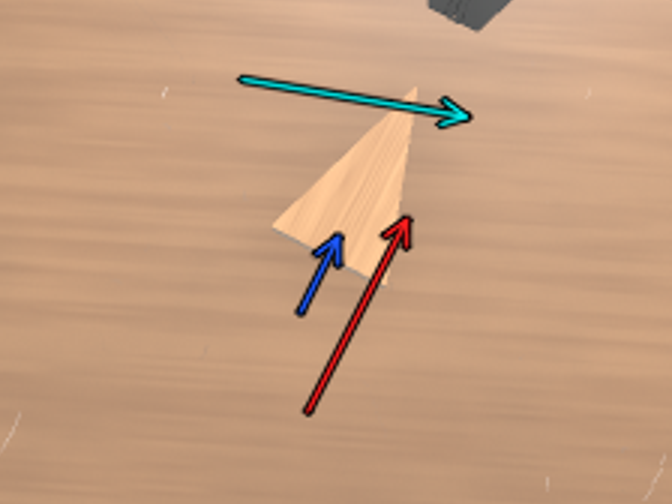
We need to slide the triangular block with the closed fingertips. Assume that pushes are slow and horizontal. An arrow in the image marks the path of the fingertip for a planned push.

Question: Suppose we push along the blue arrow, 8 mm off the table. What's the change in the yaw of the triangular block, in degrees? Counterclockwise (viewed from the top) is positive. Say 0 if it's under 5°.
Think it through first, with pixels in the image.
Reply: The push goes from [300, 312] to [338, 237].
In the image, it goes mostly up.
The center of mass is at [358, 201].
The push's line passes through the center of mass.
Pushing up, through the center of mass, slides it with almost no turn.
Answer: 0
